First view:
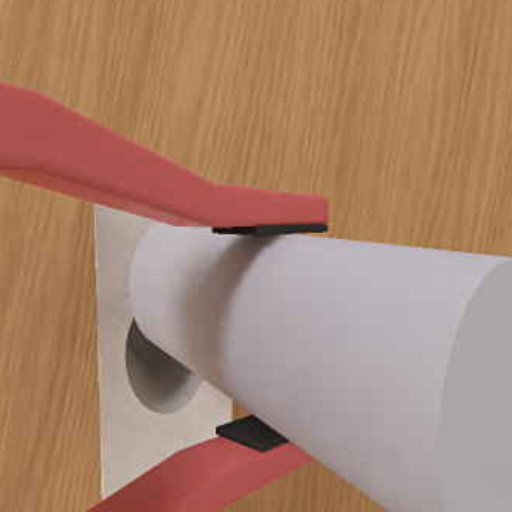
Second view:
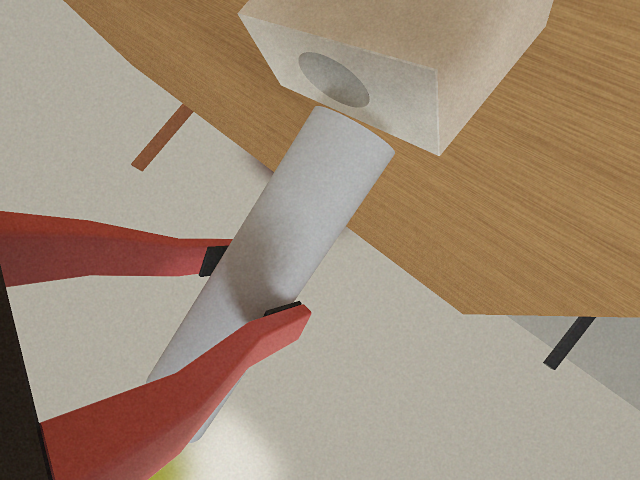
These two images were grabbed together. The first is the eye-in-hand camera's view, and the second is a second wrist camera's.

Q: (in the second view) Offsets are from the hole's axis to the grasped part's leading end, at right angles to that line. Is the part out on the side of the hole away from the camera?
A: No

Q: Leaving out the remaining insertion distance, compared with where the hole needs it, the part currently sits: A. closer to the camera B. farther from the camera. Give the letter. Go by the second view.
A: A

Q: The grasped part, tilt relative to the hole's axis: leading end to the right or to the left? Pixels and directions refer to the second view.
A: left

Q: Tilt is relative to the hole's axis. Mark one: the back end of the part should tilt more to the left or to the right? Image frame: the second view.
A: left

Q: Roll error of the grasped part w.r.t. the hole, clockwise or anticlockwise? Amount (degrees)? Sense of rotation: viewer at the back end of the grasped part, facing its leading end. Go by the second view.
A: 0 degrees

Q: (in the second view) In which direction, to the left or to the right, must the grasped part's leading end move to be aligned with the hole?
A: left

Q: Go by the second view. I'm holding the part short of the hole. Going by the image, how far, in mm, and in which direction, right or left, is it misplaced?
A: 18 mm, right

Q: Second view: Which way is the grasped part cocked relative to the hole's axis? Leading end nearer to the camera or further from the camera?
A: nearer

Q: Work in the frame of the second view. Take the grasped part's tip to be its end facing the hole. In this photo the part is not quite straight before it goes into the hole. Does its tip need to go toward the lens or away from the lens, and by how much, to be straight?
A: Away from the lens, 9°
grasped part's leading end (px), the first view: x=171, y=284
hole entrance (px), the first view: x=167, y=353
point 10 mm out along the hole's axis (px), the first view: x=170, y=360
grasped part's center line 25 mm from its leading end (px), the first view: x=199, y=295
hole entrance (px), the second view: x=332, y=80
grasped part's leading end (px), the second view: x=352, y=130
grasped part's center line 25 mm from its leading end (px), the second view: x=314, y=188
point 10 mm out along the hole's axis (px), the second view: x=316, y=99
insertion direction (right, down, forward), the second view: [0.63, -0.77, 0.03]
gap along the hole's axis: 15 mm
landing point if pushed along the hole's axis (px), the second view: x=378, y=99
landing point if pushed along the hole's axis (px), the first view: x=167, y=278

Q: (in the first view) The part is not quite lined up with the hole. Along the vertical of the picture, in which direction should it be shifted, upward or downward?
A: Downward
